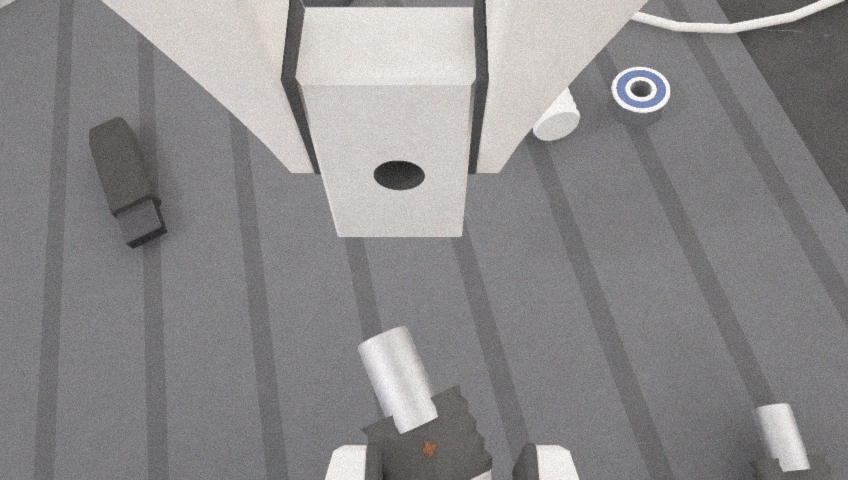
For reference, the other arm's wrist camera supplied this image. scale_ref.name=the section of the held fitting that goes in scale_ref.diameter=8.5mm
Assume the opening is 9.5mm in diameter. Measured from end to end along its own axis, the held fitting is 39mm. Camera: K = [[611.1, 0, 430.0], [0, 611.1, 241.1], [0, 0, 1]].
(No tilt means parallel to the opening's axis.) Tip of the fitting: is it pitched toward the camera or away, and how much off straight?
Toward, 14°

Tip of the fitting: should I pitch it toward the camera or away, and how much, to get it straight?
Away, 14°

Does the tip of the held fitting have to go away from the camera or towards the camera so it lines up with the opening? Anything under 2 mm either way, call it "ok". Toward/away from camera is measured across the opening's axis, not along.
ok

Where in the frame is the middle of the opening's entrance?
[399, 175]

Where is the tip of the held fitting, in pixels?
[381, 336]

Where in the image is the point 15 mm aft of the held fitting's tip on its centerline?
[419, 426]

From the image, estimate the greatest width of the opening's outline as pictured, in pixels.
52

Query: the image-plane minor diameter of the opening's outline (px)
30

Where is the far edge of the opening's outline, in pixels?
[398, 190]

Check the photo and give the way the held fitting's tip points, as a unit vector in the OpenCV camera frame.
[-0.40, -0.89, 0.21]

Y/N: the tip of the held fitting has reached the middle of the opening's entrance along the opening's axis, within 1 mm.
No

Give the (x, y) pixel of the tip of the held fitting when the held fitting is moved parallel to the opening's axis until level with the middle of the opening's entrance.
[388, 176]

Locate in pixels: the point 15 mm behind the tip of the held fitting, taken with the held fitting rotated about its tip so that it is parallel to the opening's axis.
[377, 432]
